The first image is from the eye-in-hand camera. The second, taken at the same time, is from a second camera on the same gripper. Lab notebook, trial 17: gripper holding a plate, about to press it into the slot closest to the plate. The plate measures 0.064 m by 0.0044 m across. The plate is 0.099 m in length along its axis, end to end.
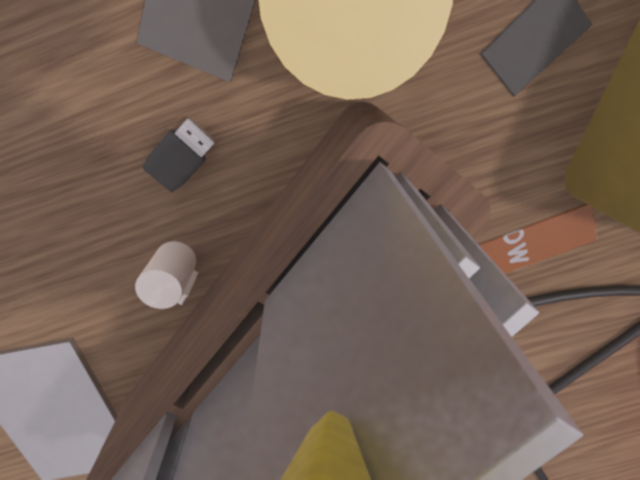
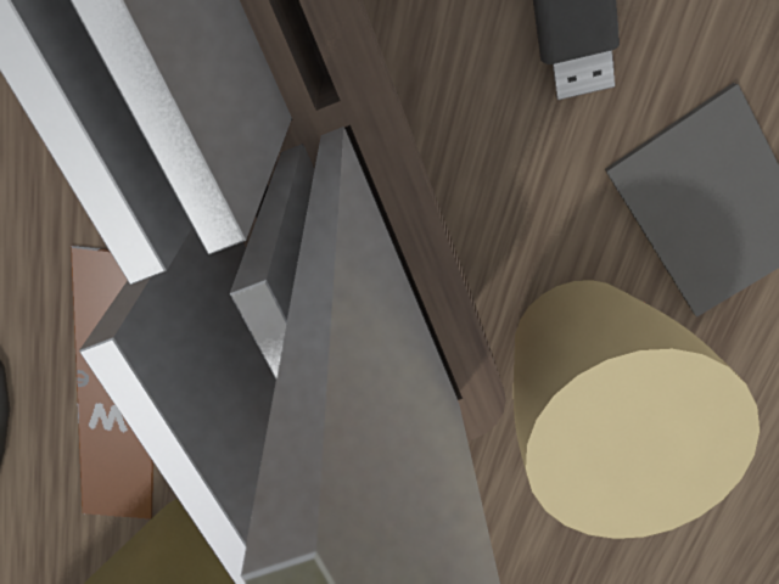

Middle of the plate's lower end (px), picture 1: [323, 239]
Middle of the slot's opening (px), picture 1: [323, 232]
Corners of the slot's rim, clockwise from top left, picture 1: [378, 154], [389, 163], [275, 299], [264, 292]
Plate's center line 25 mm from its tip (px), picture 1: [327, 276]
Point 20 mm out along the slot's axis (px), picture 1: [326, 259]
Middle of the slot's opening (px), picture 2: [400, 278]
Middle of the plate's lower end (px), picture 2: [396, 282]
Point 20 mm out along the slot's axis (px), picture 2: [407, 325]
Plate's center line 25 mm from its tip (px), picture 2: [404, 346]
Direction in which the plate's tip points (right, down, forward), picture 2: [-0.04, -0.43, 0.90]
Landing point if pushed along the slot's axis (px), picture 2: [395, 275]
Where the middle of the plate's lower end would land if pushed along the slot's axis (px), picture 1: [322, 235]
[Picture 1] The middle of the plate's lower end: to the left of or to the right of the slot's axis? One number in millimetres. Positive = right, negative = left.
-0.2
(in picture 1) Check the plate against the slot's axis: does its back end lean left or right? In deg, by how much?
0.1° right
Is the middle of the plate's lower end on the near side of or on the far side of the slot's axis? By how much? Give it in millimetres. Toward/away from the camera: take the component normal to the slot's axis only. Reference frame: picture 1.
1.2 mm to the far side
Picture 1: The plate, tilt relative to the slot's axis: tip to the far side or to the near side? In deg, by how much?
0.0°
